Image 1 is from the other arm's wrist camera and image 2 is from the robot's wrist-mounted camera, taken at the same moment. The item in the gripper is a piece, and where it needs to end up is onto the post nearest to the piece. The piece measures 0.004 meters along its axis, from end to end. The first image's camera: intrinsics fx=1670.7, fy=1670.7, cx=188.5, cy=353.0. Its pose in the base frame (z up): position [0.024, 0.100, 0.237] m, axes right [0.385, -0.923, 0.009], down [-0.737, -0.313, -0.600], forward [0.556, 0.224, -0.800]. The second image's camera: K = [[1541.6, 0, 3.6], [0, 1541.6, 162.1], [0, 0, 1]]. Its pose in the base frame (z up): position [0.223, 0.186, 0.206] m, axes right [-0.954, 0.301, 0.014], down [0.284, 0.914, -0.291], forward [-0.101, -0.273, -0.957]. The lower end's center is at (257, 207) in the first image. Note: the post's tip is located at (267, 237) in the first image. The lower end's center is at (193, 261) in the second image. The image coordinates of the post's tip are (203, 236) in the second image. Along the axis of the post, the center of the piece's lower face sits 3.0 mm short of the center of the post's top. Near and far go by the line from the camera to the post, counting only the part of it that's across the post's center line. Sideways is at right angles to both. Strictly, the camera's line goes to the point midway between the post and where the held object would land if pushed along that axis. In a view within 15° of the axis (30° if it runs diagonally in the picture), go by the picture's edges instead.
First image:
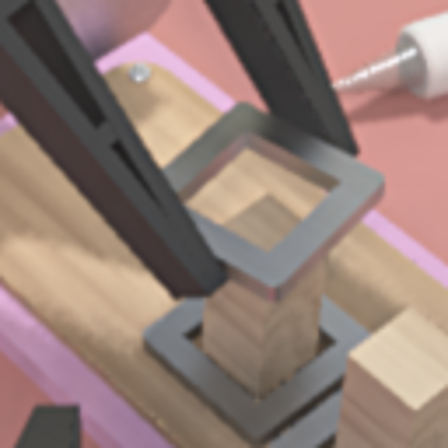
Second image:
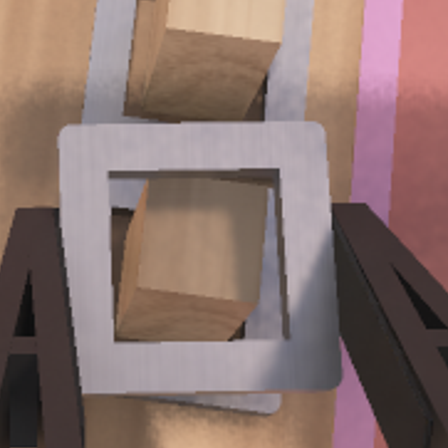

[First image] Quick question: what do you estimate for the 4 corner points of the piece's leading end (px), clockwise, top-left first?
(125, 220), (240, 116), (387, 195), (275, 307)

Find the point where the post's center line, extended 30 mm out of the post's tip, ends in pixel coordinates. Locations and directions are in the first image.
(277, 98)

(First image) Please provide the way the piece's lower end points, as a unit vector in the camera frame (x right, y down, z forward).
[0.03, 0.63, 0.78]

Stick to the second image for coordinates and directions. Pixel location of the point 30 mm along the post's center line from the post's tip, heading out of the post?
(248, 157)

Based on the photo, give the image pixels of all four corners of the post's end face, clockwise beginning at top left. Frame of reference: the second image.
(149, 170), (269, 186), (258, 303), (136, 287)

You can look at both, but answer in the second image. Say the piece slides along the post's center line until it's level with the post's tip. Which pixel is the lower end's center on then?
(189, 267)

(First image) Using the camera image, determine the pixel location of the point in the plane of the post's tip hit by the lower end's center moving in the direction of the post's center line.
(256, 220)

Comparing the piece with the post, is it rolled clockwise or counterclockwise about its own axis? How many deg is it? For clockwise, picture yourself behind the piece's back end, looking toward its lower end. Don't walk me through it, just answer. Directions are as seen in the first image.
counterclockwise, 9°

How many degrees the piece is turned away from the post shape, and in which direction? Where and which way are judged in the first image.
9° counterclockwise

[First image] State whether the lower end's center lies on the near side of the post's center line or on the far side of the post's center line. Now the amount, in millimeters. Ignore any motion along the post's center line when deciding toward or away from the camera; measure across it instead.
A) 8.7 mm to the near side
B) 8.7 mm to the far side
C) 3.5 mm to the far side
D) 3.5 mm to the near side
C

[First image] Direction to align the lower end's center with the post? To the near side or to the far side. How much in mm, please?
near side, 3.5 mm
